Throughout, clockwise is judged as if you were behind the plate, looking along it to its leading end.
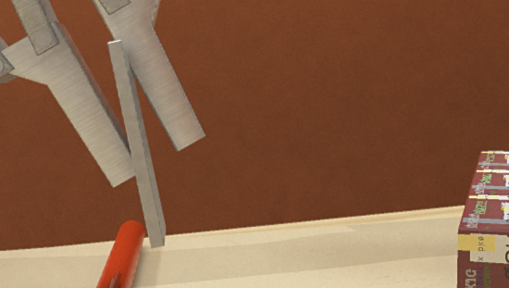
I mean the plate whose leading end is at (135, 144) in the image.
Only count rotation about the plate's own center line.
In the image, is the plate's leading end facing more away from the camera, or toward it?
toward
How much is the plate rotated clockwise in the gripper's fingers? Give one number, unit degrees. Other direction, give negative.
-17
